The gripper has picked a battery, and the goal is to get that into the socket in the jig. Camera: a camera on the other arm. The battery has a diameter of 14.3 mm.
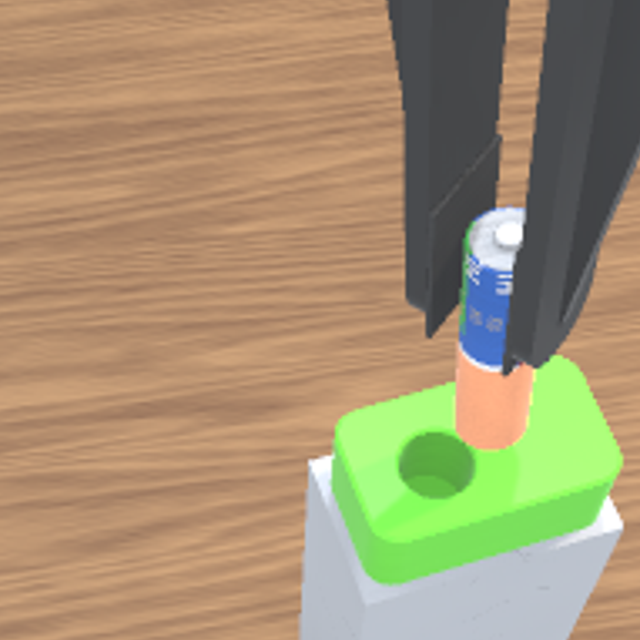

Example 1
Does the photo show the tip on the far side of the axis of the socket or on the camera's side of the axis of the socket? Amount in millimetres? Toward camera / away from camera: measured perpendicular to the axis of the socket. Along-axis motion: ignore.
far side, 6.0 mm
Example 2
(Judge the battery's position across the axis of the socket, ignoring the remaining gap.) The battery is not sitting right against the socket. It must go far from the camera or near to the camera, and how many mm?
Near to the camera, by 6.0 mm.
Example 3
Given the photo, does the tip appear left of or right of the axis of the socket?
right
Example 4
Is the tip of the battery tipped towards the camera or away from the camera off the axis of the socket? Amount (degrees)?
towards, 1°
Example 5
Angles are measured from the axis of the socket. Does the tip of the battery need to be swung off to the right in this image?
No.
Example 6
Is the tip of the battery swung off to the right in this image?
Yes.
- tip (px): (490, 421)
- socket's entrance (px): (436, 462)
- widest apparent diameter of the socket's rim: 76 px
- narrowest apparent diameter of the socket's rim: 66 px
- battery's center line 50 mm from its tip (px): (509, 239)
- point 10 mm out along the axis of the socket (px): (442, 436)
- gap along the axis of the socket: 9.5 mm
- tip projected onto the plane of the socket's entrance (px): (483, 447)
